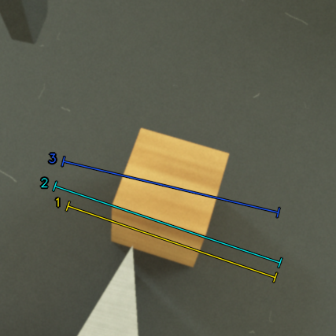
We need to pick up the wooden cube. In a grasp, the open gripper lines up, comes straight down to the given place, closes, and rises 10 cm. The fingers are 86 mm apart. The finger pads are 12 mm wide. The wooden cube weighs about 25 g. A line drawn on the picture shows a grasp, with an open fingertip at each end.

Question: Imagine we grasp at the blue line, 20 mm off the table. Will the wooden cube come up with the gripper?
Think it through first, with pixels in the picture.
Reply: Open fingertips: (63, 161) and (278, 212)
Way in: clear.
The fingers overlap it by 14 mm from their tips.
Width at the pads: 34 mm
Once gripped, the pads press on it head-on.
Weight: about 25 g
Center of mass: (167, 199), 4 mm horizontally from the middle of where it's gripped
The pads can hold that.
Answer: Yes.
